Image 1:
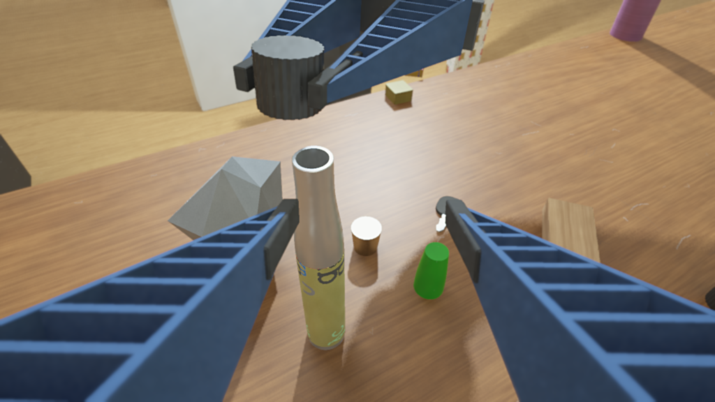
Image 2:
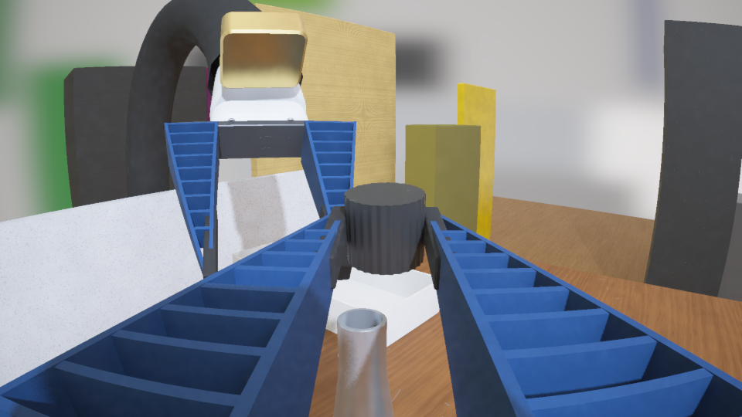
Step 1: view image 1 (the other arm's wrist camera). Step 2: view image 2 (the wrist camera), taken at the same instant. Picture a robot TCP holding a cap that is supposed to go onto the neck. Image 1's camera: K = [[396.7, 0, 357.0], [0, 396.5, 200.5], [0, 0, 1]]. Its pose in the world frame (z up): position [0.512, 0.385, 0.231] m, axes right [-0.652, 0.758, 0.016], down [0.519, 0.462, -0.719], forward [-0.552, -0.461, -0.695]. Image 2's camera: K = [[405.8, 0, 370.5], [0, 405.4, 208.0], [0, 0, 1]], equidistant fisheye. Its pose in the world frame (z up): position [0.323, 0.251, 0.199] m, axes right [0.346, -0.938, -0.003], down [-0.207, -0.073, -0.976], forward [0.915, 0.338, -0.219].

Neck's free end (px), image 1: (312, 158)
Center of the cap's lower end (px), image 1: (290, 105)
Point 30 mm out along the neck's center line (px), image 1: (307, 86)
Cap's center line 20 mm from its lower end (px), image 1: (288, 47)
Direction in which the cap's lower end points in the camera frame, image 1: [-0.07, 0.78, 0.62]
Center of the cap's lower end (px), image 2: (385, 257)
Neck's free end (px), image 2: (361, 318)
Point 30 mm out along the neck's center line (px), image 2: (360, 229)
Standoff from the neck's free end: 21.2 mm
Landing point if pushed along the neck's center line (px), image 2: (385, 319)
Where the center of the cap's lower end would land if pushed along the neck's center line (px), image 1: (295, 153)
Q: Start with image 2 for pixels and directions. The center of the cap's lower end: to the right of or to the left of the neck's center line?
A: Right
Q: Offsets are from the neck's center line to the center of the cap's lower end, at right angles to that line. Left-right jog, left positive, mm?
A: 7.4 mm
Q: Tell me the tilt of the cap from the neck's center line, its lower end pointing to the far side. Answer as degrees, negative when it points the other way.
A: 6
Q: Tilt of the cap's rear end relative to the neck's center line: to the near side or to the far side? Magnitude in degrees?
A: Near side, 6°
